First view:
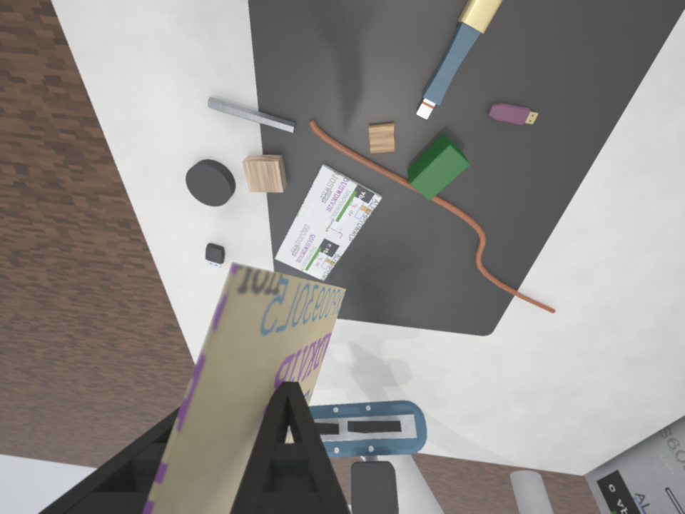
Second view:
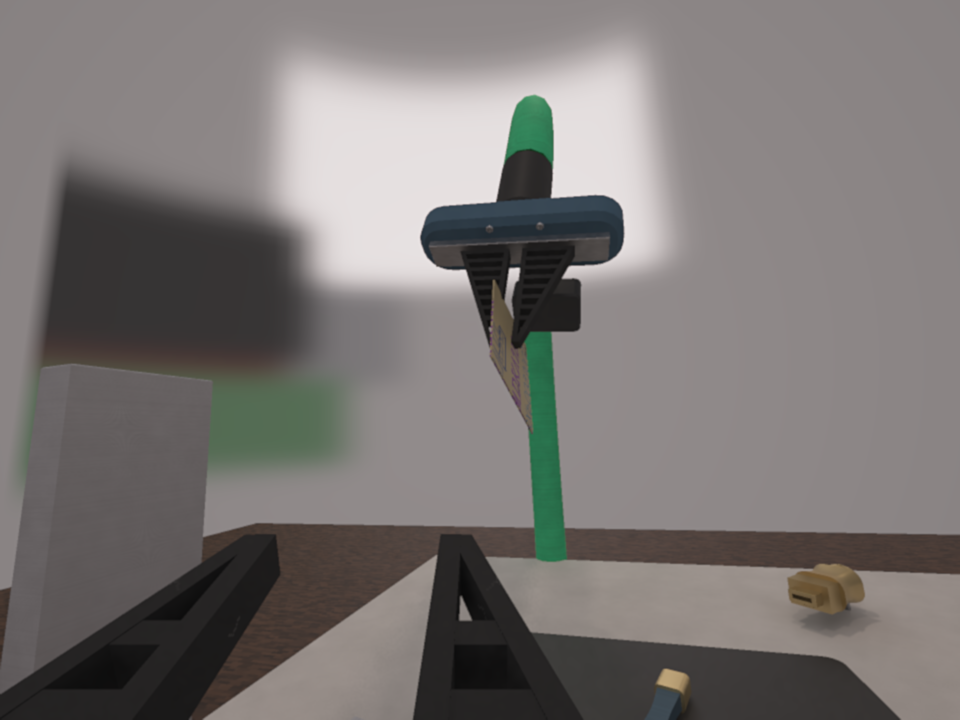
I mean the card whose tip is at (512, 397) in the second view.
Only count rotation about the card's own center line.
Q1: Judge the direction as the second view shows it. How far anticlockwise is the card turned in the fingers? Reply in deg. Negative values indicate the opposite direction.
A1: +18

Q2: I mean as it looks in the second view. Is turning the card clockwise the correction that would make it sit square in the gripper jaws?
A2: yes
